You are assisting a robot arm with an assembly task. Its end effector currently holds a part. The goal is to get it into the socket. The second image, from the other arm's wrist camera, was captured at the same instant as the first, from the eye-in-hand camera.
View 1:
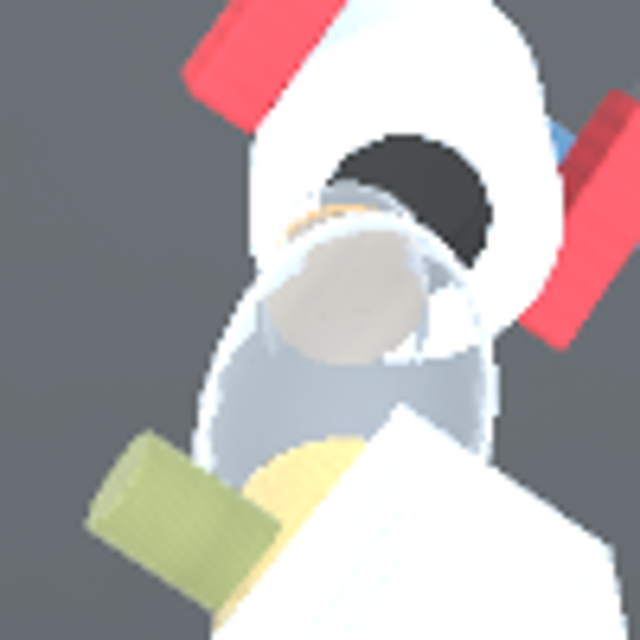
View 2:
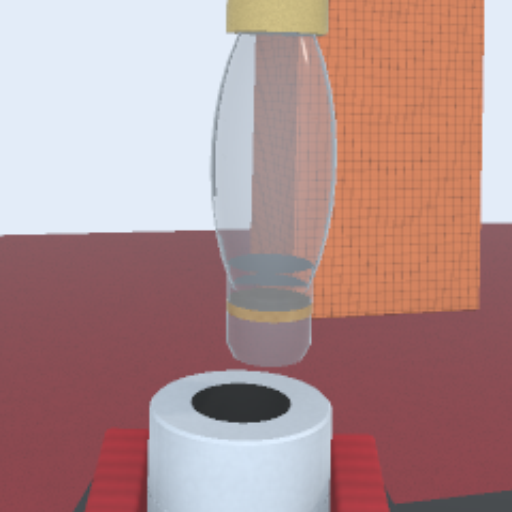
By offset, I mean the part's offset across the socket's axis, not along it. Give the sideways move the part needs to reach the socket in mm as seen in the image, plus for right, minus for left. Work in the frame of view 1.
+4.4 mm

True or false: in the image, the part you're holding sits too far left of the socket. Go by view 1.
True

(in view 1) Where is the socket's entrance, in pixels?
x=405, y=216

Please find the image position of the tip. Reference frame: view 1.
x=346, y=247

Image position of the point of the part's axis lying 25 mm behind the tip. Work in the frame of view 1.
x=344, y=405

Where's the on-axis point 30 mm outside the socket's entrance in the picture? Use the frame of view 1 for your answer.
x=414, y=400

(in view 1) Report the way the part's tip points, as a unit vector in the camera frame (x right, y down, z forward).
[-0.01, -0.18, 0.98]

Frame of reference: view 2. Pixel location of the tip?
x=268, y=354

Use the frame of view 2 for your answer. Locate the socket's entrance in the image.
x=241, y=401

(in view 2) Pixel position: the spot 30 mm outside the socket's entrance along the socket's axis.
x=247, y=171

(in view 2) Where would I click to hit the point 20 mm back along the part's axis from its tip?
x=272, y=204

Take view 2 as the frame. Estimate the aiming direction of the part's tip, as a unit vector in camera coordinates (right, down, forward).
[-0.03, 1.00, 0.00]

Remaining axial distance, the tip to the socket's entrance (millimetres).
5.3 mm

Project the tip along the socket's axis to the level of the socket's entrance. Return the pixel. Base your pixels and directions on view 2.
x=266, y=394

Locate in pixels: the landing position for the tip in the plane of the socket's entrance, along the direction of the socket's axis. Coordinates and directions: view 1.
x=346, y=218
